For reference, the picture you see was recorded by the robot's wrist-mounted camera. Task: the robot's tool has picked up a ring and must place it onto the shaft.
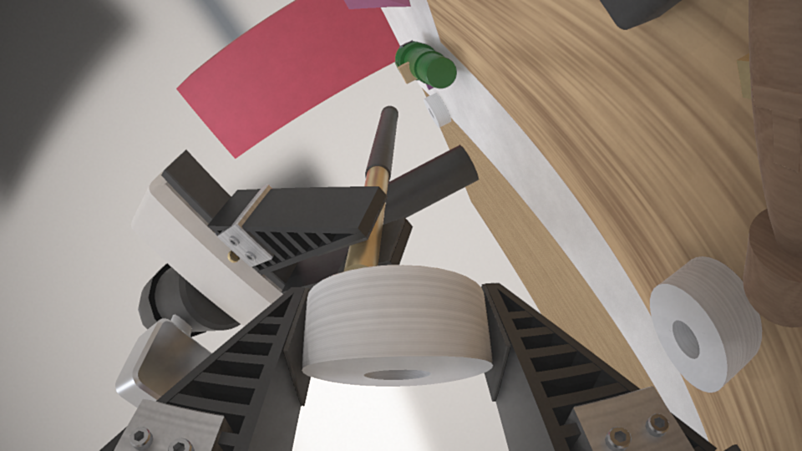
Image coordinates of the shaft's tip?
[359, 276]
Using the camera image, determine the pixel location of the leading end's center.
[395, 304]
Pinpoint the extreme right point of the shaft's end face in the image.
[376, 278]
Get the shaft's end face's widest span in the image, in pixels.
33
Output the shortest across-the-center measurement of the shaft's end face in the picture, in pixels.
23
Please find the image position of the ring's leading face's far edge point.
[386, 328]
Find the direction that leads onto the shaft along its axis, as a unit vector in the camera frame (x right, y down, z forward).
[0.03, -0.58, 0.81]
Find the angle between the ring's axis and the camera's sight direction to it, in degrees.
69
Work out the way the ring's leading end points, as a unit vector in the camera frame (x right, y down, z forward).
[-0.03, -0.83, 0.56]
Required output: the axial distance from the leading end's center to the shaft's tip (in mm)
9.7
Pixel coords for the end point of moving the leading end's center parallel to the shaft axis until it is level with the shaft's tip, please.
[397, 275]
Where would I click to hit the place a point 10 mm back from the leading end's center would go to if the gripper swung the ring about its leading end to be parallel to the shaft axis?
[394, 338]
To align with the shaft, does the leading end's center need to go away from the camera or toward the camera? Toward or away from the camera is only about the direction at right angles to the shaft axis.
Away
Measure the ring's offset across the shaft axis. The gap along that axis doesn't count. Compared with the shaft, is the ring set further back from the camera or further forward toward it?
Further forward
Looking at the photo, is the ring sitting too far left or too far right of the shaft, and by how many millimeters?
Too far right, 9.6 mm
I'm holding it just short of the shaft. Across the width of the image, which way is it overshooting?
To the right.
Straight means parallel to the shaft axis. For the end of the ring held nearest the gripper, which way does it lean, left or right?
right
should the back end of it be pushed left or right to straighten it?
left
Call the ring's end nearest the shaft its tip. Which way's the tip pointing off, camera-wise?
Toward the camera.
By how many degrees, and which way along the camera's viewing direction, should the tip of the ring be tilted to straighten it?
20° away from the camera
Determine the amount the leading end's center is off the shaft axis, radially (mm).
9.8
